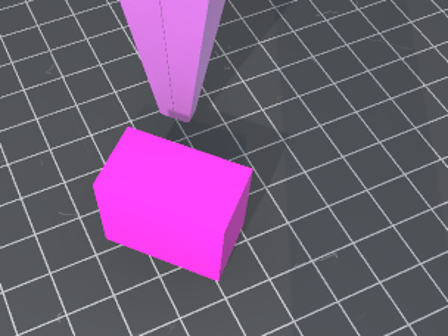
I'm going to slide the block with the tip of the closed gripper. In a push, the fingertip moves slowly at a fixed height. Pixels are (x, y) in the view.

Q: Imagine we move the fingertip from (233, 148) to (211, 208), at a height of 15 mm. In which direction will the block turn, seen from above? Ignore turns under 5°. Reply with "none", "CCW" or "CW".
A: CW

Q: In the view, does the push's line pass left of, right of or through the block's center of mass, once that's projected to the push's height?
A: Right of it

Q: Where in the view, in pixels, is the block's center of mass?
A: (174, 206)
